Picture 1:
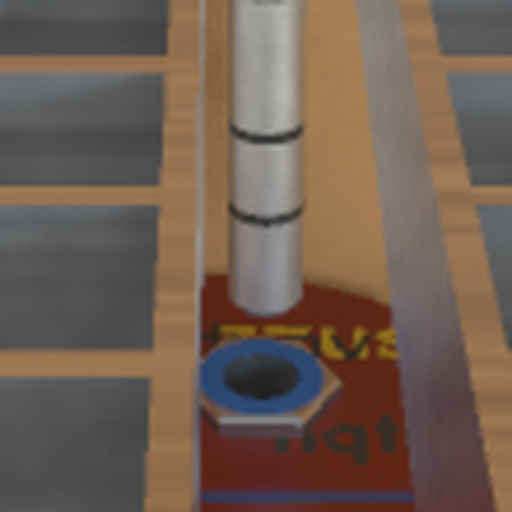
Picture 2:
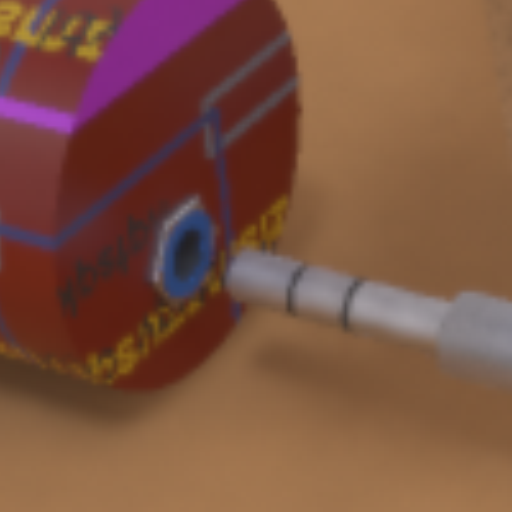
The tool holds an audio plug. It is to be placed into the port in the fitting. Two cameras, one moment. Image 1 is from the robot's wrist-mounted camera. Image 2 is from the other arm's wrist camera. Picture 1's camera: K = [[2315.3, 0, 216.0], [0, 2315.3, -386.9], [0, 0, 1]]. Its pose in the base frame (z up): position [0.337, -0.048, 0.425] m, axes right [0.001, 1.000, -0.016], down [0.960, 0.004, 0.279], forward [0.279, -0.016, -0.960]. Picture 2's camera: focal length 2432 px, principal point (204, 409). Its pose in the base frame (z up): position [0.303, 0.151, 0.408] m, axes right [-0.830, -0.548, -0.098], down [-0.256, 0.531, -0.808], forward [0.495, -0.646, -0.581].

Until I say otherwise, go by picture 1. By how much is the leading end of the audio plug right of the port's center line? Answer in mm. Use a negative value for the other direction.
0.3
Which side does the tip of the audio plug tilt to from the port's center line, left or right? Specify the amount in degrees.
0.0°
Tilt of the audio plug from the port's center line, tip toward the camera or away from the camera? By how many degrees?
0.0°
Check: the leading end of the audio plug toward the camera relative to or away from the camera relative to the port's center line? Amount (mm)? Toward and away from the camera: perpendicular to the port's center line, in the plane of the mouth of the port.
Away, 0.5 mm
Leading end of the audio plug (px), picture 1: (265, 301)
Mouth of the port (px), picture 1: (260, 376)
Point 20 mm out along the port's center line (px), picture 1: (262, 167)
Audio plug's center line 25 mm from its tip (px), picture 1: (267, 32)
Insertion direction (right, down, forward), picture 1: [0.00, 0.96, 0.28]
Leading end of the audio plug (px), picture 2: (235, 272)
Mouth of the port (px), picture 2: (188, 254)
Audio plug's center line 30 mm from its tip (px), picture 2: (458, 333)
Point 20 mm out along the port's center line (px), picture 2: (330, 293)
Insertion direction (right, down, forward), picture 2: [-0.83, -0.26, 0.50]
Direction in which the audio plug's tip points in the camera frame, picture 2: [-0.83, -0.26, 0.50]
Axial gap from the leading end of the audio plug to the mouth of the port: 7.0 mm
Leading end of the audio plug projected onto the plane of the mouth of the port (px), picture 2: (186, 259)
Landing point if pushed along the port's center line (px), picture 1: (264, 373)
